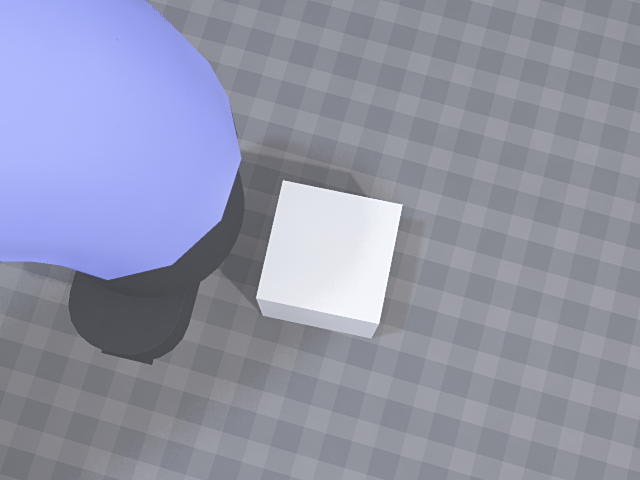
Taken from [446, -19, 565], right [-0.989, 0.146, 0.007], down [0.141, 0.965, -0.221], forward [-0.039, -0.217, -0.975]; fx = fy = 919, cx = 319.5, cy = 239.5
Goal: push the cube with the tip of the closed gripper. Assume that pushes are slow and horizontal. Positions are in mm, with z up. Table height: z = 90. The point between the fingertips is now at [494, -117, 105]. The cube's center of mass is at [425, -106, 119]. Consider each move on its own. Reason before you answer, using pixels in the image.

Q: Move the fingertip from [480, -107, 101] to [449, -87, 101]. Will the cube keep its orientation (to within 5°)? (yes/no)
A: Center of mass: [329, 263]
Path: [222, 282] to [287, 312]
Looking along the push, its line passes 29 mm right of the center of mass.
Pushing on the right turns it counterclockwise.
Answer: no

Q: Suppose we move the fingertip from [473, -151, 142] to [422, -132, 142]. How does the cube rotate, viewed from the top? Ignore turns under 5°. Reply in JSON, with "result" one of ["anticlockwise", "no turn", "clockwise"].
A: Center of mass: [329, 263]
Path: [217, 177] to [329, 200]
Looking along the push, its line passes 25 mm left of the center of mass.
Pushing on the left turns it clockwise.
Answer: {"result": "clockwise"}

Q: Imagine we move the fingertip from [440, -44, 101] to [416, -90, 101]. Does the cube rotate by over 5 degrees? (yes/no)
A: Center of mass: [329, 263]
Path: [318, 394] to [351, 297]
Looking along the push, its line passes 16 mm right of the center of mass.
Pushing on the right turns it counterclockwise.
Answer: yes

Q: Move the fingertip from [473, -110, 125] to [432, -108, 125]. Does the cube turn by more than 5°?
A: Center of mass: [329, 263]
Path: [232, 266] to [314, 258]
Looking along the push, its line passes 2 mm left of the center of mass.
That leaves almost no lever to turn it.
Answer: No
